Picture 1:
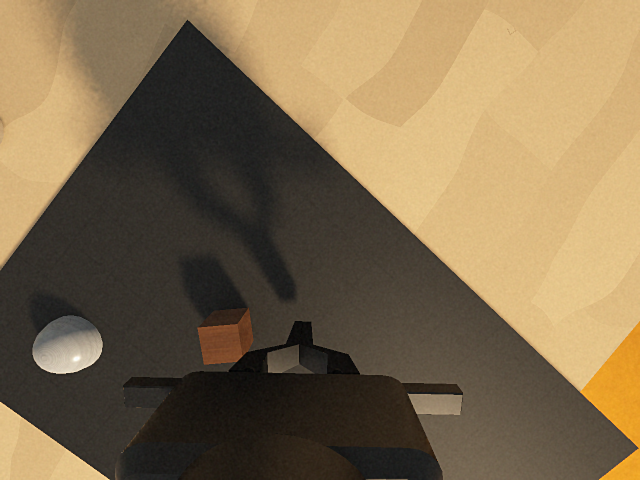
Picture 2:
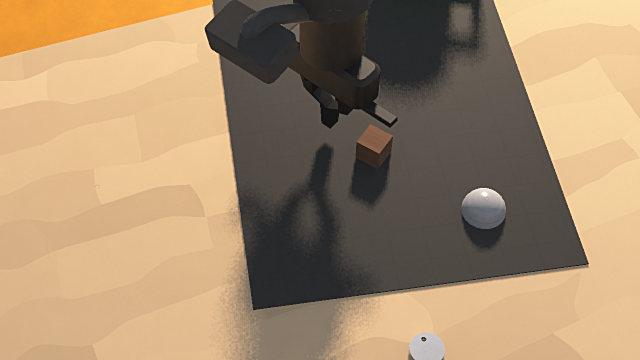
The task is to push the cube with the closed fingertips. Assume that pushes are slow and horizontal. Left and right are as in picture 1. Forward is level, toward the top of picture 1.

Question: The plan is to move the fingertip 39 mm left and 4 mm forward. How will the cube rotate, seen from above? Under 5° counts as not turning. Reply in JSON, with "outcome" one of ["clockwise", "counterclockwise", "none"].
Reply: {"outcome": "counterclockwise"}

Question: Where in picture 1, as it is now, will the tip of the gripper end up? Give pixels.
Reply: (239, 323)

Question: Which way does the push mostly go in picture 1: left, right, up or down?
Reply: left

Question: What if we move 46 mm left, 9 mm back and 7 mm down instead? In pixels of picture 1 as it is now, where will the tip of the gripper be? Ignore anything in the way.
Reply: (232, 336)

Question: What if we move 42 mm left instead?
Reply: (234, 329)

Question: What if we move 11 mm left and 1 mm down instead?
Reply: (284, 329)
